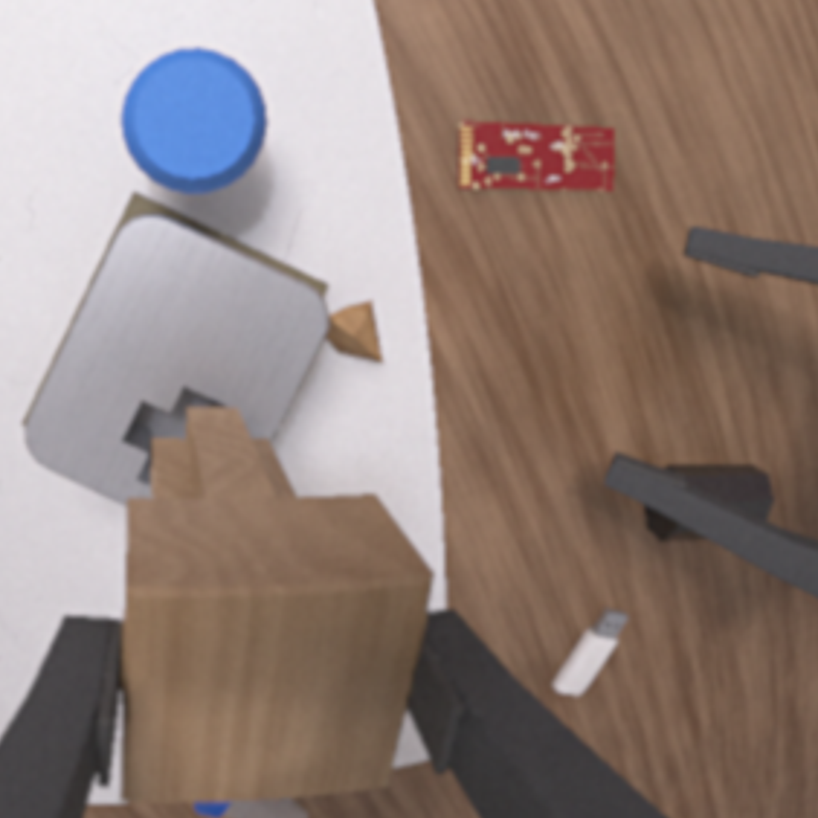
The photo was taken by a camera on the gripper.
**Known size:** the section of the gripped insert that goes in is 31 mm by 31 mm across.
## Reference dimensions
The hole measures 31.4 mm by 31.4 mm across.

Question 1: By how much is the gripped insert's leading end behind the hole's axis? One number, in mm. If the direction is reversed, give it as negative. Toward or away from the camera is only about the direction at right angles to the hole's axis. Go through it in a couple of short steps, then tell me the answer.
Tip at [209, 460], hole at [181, 443]
Gap along the axis ≈ 13.3 mm
Pushed straight in, it lands at [206, 446]
Its miss has a component of 6.3 px away from the viewer
Scale that way ≈ 3.3 px/mm
Offset = 6.3 / 3.3 = 1.9 mm
=> 1.9

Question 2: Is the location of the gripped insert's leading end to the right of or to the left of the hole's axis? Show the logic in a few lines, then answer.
Tip at [209, 460], hole at [181, 443]
Gap along the axis ≈ 13.3 mm
Pushed straight in, it lands at [206, 446]
Its miss has a component of 25.0 px to the right
Scale that way ≈ 3.51 px/mm
Offset = 25.0 / 3.51 = 7.1 mm
=> right

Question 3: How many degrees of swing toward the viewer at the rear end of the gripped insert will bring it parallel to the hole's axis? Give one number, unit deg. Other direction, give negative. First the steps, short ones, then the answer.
Tip at [209, 460]
50 mm back along its center line: [231, 545]
If it were straight, that would be at [222, 532]
The difference has a component of 14.9 px away from the viewer
At about 4.26 px/mm, that's 14.9 / 4.26 = 3.5 mm
Its rear end leans asin(3.5 / 50) = 4° that way, so its tip points toward the viewer
=> 4

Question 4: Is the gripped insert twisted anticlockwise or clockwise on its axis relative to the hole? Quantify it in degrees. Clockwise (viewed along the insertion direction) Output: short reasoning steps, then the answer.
Across its tip, its midline runs from [156, 460] to [262, 460]
Matched to the hole, that would run from [161, 439] to [256, 479]
So it's rolled about 24° anticlockwise
=> anticlockwise, 24 deg

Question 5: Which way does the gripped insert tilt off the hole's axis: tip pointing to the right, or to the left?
left

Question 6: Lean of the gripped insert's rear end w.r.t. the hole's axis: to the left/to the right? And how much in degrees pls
right, 2 deg
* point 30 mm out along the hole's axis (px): [183, 477]
